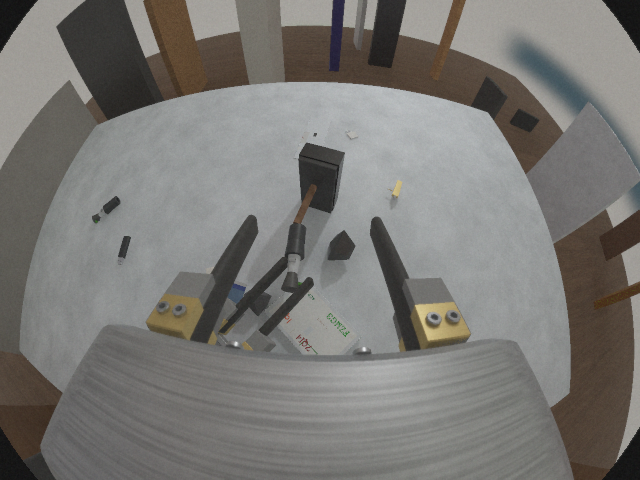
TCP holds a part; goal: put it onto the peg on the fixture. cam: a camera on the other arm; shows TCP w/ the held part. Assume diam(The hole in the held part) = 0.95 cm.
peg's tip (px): [296, 224]
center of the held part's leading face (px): [297, 228]
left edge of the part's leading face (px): [289, 226]
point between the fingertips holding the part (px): [299, 269]
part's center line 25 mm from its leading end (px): [295, 247]
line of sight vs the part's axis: 56°
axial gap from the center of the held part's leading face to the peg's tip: 3.2 mm
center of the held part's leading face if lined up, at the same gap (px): [295, 226]
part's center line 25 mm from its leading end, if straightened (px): [289, 247]
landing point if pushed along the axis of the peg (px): [299, 225]

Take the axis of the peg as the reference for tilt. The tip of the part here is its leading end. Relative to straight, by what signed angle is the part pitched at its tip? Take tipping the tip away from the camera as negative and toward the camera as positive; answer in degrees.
-11°

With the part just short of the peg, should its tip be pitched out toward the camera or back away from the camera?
Out toward the camera

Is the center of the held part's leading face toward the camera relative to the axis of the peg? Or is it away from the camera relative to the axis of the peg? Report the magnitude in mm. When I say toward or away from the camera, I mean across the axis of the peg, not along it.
Unclear from this view: somewhere between 7.0 mm toward and 5.0 mm away. I'd look again from closer, or from another side.

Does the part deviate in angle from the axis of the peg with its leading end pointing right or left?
left

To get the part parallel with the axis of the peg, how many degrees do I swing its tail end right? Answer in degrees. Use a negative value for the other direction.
-14
